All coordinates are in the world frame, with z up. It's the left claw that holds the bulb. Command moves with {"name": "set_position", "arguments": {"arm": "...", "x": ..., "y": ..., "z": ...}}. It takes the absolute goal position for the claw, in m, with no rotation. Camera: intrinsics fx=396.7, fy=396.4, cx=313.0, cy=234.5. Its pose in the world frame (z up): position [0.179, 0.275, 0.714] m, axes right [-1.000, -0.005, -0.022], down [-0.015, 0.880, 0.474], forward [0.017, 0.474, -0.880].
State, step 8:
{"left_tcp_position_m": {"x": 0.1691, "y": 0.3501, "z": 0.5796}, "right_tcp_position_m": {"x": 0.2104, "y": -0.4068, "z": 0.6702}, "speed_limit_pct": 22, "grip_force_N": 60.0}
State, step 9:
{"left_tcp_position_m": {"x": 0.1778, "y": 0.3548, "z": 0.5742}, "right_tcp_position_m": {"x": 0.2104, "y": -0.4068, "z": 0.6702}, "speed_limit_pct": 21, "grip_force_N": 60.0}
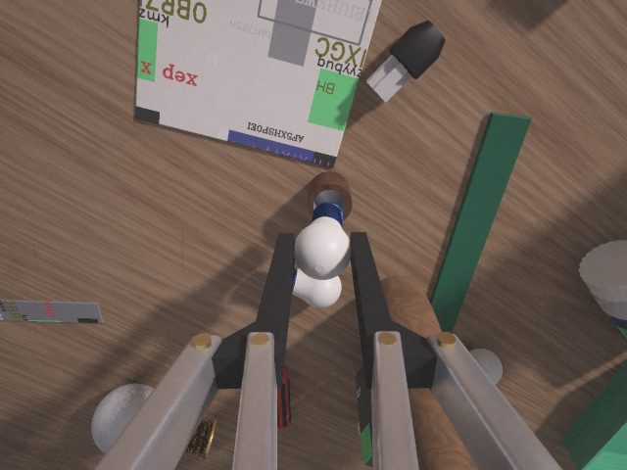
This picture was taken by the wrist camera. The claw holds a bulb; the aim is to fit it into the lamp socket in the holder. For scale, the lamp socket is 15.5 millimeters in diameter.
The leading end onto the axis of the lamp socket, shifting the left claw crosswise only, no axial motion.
{"name": "set_position", "arguments": {"arm": "left", "x": 0.1771, "y": 0.3540, "z": 0.5742}}
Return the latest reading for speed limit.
21%
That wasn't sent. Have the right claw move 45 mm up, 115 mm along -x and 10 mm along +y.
{"name": "set_position", "arguments": {"arm": "right", "x": 0.0954, "y": -0.3968, "z": 0.7152}}
